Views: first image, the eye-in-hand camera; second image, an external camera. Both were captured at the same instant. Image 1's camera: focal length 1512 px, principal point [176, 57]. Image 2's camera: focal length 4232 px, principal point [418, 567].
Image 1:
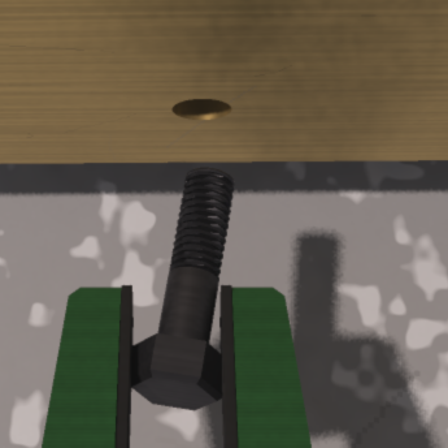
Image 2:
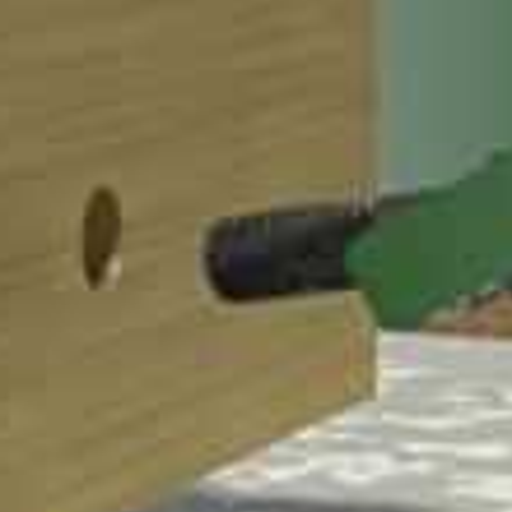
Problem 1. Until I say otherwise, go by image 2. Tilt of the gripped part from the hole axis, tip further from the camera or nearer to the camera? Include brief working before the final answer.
If it were straight, the gripped part would be seen about 69° from end-on
It's seen about 59° from end-on
Its rear end leans 69 - 59 = 10° nearer to the camera, so its tip points further from the camera
Answer: further
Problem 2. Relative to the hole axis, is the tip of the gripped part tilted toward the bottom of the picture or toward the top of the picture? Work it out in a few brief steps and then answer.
Tip at [224, 261]
10 mm back along its center line: [384, 240]
If it were straight, that would be at [398, 270]
The difference has a component of 28.7 px toward the top of the picture
At about 18.6 px/mm, that's 28.7 / 18.6 = 1.5 mm
Its rear end leans asin(1.5 / 10) = 9° that way, so its tip points toward the bottom of the picture
Answer: down
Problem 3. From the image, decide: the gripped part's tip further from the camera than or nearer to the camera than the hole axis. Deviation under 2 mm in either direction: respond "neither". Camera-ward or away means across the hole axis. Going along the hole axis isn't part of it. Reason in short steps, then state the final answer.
Image 2: tip at [224, 261], hole at [102, 239]
Image 1: tip at [210, 179], hole at [201, 109]
Let g be the gap along the axis, d the offset away from image 2's camera, and s the offset downward in image 2
s ≈ 0.9 mm
In image 2 it looks 6.7 mm out along the axis: 0.92 g + 0.39 d = 6.7
In image 1 it looks 0.8 mm across the axis (right is positive): 0.99 d - 0.14 s = 0.8
Solving: g = 6.9 mm, d = 0.9 mm
Answer: neither
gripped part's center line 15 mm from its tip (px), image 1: [186, 320]
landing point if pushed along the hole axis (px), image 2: [108, 256]
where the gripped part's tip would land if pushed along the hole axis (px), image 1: [209, 113]
